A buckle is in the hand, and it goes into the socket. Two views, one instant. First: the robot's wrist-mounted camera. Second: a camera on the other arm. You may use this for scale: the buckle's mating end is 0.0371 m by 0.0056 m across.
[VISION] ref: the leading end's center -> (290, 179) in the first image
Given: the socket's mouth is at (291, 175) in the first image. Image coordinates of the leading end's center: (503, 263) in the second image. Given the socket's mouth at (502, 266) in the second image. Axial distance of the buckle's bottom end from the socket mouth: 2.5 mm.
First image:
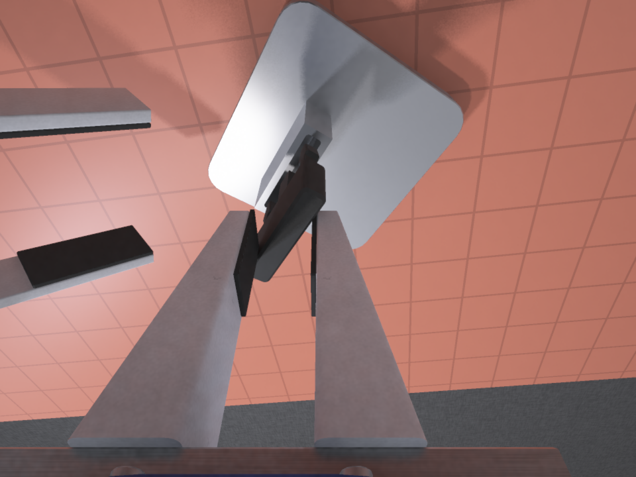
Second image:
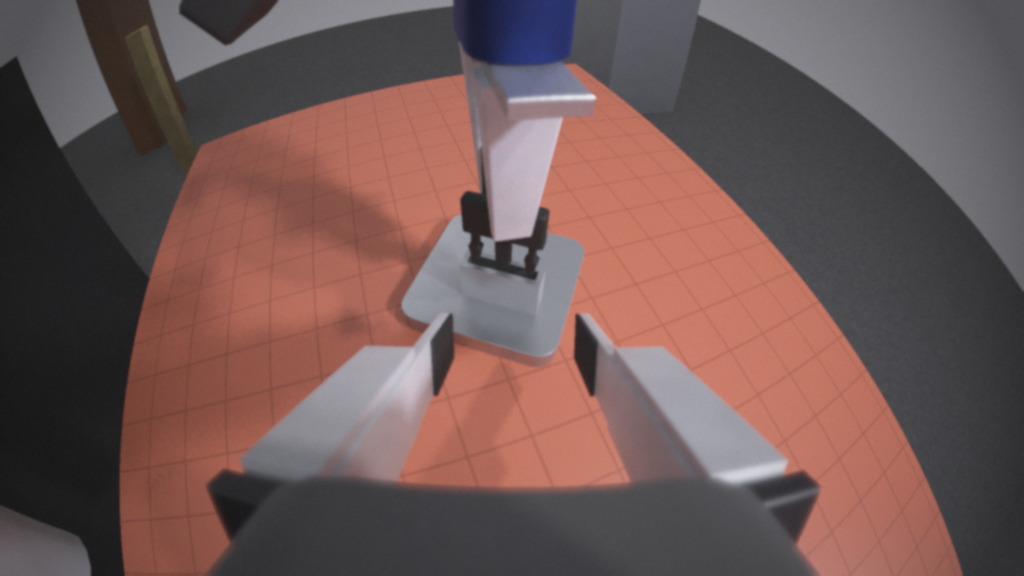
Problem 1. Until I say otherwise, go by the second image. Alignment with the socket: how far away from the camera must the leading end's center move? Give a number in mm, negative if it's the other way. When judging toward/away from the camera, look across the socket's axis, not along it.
-0.2
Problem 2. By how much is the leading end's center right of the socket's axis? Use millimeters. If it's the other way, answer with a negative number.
0.5
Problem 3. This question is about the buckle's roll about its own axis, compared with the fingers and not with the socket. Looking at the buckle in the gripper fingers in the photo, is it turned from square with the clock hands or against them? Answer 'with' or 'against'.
with
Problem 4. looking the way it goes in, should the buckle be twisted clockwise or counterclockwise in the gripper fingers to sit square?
counterclockwise
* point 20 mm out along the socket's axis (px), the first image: (287, 201)
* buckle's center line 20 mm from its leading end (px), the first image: (287, 206)
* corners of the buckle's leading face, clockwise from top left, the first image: (305, 142), (318, 150), (278, 212), (266, 206)
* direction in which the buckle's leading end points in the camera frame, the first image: [0.00, -0.61, 0.79]
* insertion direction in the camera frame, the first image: [0.00, -0.61, 0.79]
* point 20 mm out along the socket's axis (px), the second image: (502, 240)
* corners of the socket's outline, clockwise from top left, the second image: (471, 253), (539, 271), (535, 280), (466, 262)
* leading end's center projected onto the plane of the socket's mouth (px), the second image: (503, 266)
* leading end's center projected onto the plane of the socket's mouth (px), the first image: (291, 176)
